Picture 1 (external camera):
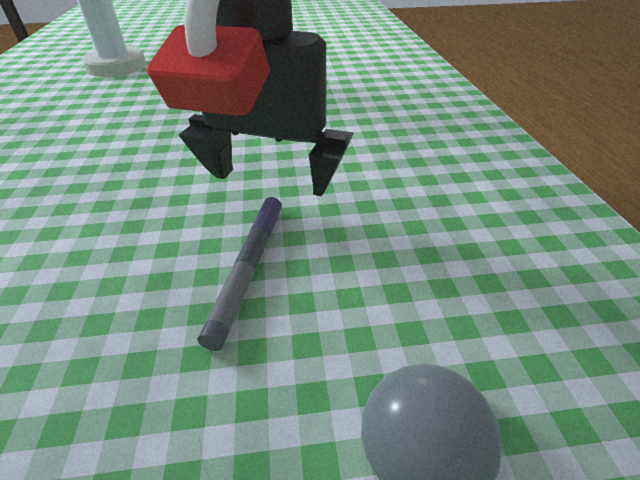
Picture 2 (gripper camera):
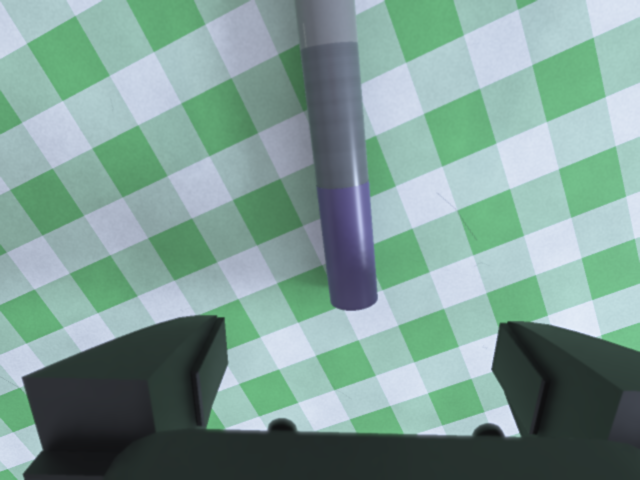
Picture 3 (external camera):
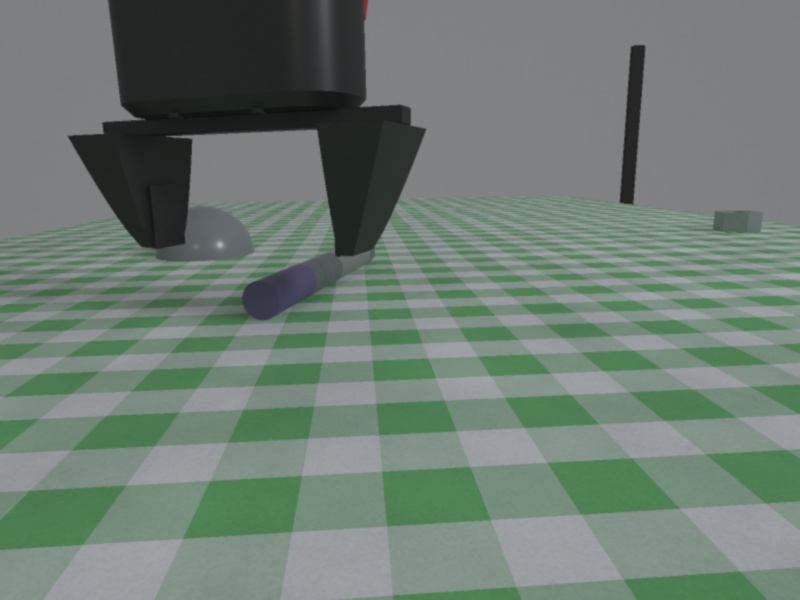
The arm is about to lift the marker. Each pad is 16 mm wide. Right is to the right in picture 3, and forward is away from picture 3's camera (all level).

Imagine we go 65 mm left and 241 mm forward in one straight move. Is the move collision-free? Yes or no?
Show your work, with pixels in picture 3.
Path of the gripper's tip: (253, 249) to (248, 209)
Height above the table: 29 mm to 29 mm
After 160 mm, a finger hits the dome at (200, 214).
Answer: No
